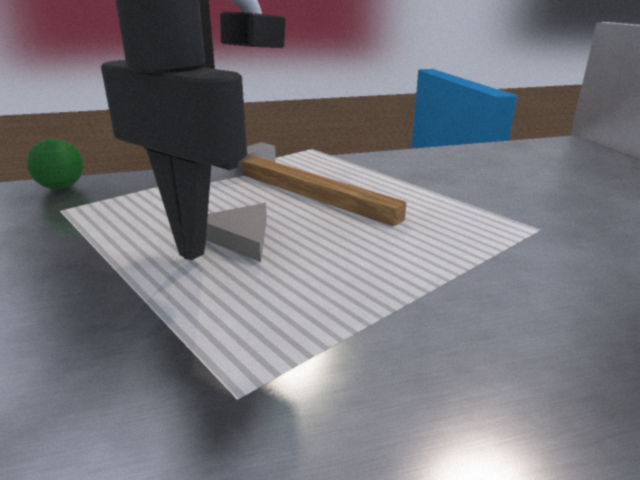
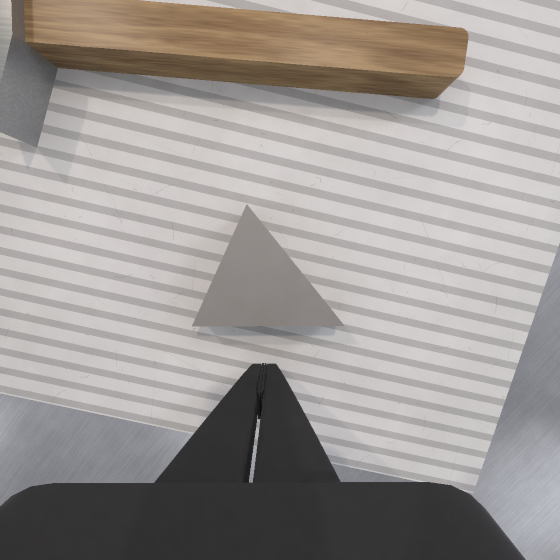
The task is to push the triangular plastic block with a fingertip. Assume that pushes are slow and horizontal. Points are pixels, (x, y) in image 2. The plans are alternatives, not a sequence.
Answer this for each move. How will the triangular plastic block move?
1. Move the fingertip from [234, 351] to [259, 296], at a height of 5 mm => It slides along with almost no turn.
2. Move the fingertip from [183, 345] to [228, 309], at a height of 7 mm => It slides, and turns clockwise by about 15° (seen from above).
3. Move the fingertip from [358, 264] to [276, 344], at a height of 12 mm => It slides, and turns clockwise by about 55° (seen from above).
